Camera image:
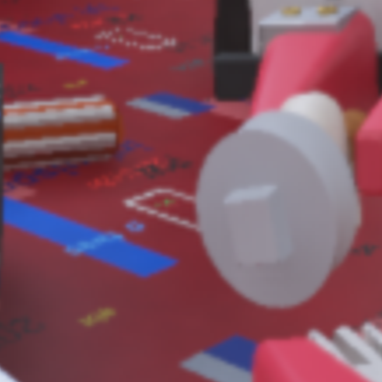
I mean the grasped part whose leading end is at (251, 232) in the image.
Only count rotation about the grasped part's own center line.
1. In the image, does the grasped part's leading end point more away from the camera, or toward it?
Toward

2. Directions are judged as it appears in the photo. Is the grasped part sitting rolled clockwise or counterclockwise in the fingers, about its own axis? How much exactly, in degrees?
8° counterclockwise
